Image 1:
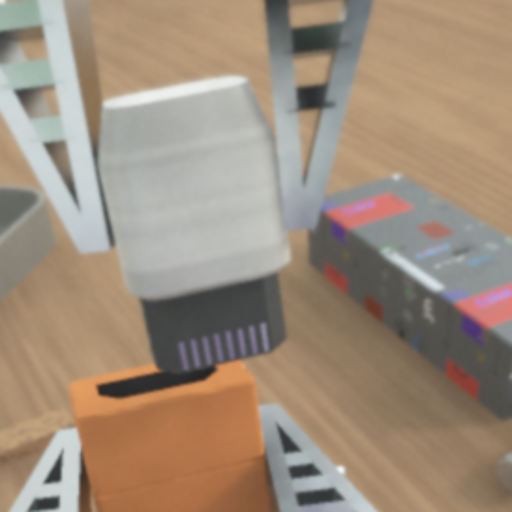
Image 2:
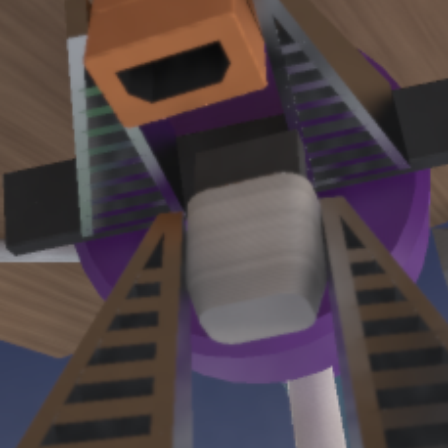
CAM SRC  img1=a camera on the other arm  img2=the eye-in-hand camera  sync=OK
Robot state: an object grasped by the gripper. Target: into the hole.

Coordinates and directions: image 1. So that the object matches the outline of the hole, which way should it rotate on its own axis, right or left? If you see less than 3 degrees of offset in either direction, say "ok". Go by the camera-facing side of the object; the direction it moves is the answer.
ok
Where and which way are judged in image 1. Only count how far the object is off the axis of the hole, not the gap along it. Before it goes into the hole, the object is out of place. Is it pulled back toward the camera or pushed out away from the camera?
Pulled back
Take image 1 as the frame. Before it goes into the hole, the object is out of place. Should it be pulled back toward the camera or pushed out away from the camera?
Pushed out
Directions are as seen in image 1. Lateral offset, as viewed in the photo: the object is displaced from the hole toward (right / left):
Right
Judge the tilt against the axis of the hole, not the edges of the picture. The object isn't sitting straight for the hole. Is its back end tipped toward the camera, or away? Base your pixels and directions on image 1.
Toward
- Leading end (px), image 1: (221, 353)
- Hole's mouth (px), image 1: (158, 380)
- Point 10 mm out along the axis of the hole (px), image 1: (145, 312)
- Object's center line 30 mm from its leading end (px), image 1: (175, 95)
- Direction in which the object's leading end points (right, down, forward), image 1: [0.15, 0.86, 0.48]
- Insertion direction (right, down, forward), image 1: [0.14, 0.90, 0.42]
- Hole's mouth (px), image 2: (176, 75)
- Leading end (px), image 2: (252, 154)
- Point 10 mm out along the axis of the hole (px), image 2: (175, 117)
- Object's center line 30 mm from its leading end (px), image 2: (257, 316)
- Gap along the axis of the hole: 7.0 mm
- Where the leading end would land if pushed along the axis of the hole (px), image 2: (251, 125)
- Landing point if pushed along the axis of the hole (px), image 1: (229, 404)
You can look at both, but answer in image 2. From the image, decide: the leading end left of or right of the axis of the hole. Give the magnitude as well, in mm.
Right, 11.6 mm
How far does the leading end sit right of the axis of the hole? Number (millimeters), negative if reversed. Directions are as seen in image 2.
11.6
